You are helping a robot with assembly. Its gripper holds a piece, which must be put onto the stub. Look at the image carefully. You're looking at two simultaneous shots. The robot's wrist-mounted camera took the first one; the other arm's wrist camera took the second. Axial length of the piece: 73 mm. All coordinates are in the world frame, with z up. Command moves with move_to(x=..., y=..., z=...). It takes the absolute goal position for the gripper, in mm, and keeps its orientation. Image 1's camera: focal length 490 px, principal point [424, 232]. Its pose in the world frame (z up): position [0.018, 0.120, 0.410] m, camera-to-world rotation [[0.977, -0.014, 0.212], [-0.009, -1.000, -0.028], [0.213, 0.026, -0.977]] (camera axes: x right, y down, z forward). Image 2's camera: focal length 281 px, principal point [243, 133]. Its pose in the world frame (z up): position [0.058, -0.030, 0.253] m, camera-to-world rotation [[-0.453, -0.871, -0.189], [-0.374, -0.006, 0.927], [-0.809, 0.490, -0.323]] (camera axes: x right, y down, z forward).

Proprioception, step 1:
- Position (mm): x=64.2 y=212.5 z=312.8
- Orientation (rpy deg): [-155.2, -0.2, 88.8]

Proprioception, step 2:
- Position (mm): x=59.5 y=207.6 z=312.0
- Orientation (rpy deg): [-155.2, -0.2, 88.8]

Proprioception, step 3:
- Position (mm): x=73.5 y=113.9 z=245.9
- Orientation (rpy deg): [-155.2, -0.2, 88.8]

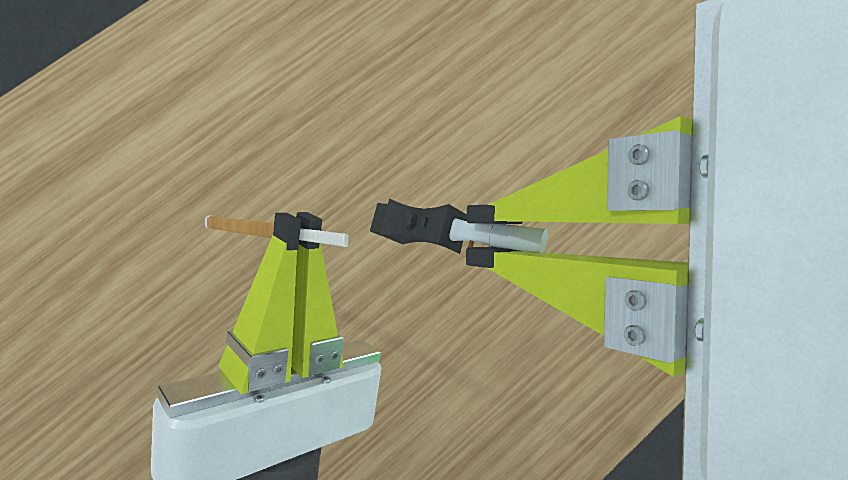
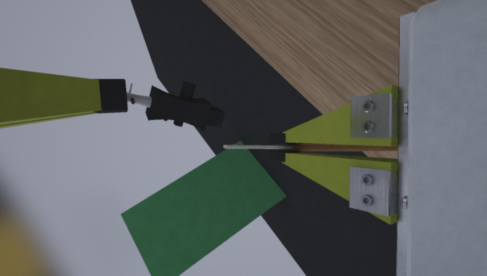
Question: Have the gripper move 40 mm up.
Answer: move_to(x=73.5, y=113.9, z=285.9)

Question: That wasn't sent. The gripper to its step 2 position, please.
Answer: move_to(x=59.5, y=207.6, z=312.0)
